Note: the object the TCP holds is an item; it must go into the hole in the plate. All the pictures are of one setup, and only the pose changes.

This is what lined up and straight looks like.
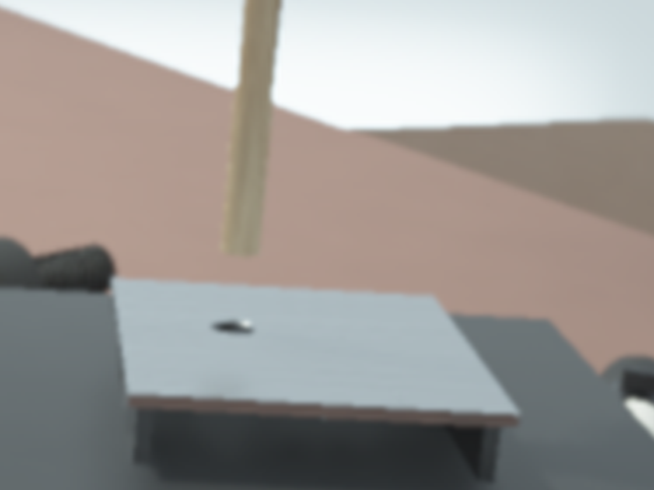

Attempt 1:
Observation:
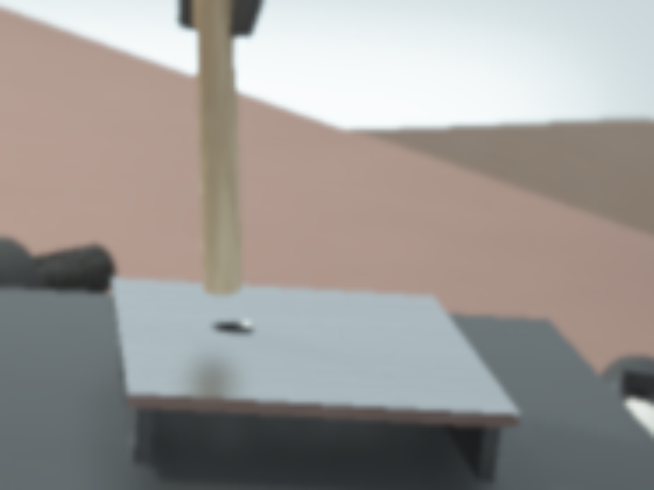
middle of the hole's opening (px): (233, 327)
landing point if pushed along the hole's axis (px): (219, 327)
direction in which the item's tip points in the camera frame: [0.05, 0.94, 0.33]
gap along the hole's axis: 8.1 mm

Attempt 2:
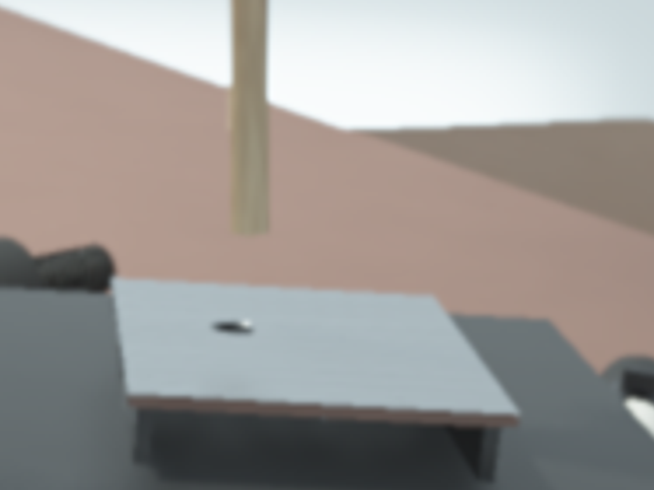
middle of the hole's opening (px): (233, 327)
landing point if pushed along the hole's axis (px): (241, 321)
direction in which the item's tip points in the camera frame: [0.03, 0.98, 0.22]
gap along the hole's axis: 18.9 mm
